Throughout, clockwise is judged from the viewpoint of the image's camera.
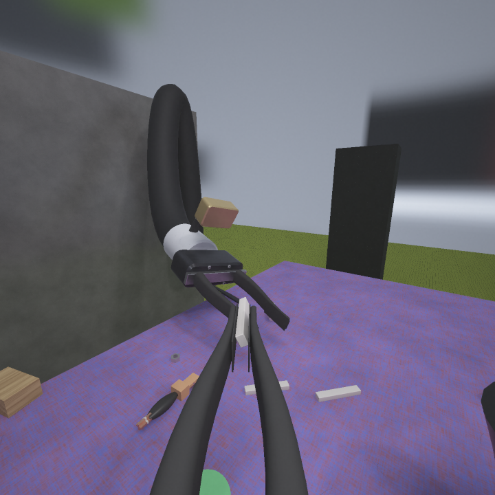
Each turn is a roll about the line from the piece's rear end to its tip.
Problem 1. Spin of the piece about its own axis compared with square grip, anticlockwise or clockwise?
anticlockwise

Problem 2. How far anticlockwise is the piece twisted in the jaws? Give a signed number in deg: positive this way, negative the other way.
+24.3
